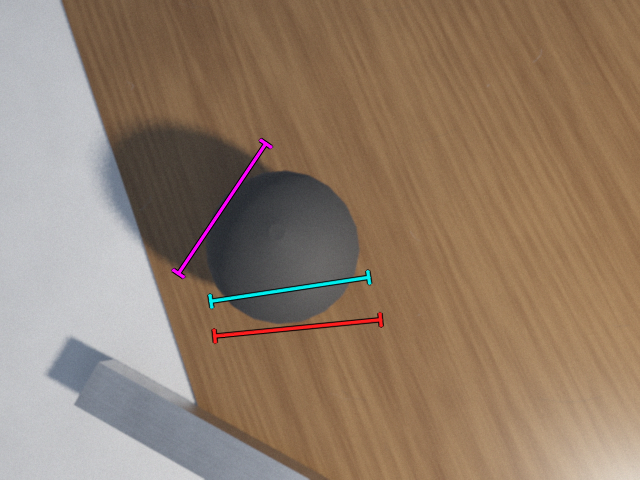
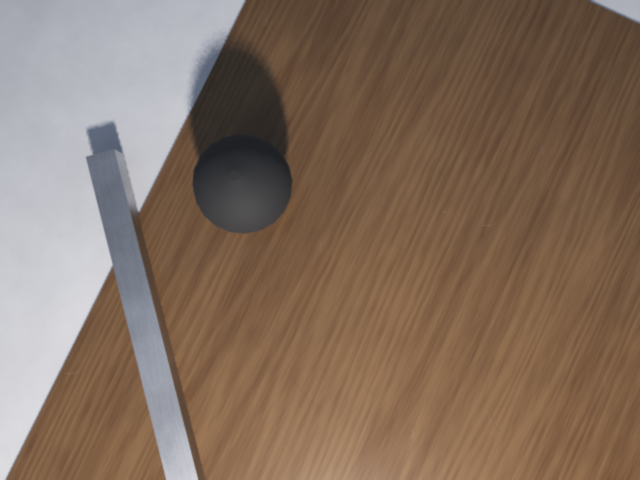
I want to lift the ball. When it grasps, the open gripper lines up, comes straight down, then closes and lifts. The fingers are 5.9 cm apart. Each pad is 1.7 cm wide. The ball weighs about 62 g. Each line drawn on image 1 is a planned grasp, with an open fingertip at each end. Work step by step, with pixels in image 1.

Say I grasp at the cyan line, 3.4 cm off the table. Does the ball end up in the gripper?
Open fingertips: (210, 301) and (368, 277)
Way in: clear.
The fingers overlap it by 2.3 cm from their tips.
Width at the pads: 5.3 cm
Once gripped, the pads press on it about 20° from head-on.
Weight: about 62 g
Center of mass: (283, 247), 1.7 cm horizontally from the middle of where it's gripped
The pads can hold that.
Answer: Yes.
